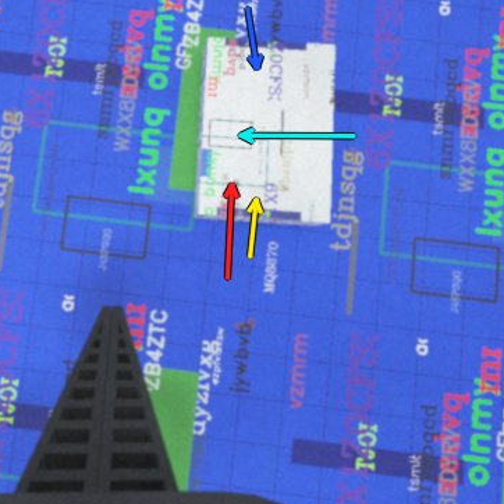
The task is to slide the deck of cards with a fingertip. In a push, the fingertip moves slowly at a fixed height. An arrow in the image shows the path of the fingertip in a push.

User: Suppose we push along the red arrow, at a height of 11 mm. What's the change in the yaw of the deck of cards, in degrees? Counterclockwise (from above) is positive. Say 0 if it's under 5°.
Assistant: -7
